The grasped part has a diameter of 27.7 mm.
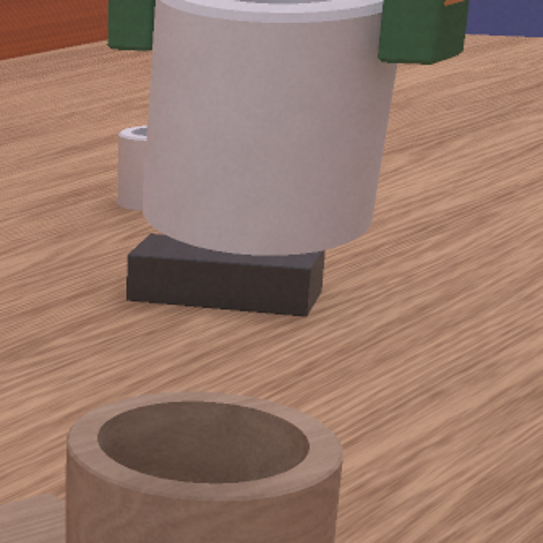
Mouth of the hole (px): x=201, y=439
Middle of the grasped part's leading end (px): x=254, y=210
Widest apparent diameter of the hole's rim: 212 px
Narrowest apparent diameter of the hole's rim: 81 px
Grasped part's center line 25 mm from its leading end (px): x=277, y=7
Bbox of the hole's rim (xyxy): [97, 401, 309, 483]
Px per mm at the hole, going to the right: 7.4
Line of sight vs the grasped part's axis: 68°
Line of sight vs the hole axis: 67°

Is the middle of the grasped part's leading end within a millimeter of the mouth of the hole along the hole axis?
No
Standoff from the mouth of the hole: 33.2 mm
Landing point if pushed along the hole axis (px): x=239, y=451

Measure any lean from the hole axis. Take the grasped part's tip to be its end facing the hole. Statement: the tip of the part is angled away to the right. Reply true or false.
false

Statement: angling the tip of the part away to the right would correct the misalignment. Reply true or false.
true

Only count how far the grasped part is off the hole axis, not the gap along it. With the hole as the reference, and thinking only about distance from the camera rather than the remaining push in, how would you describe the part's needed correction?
Further from the camera

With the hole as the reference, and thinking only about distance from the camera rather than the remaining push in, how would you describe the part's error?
Closer to the camera than the target

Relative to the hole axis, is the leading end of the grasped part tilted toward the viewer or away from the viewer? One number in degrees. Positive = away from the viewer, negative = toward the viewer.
8

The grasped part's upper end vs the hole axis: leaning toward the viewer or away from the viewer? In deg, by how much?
Toward, 8°
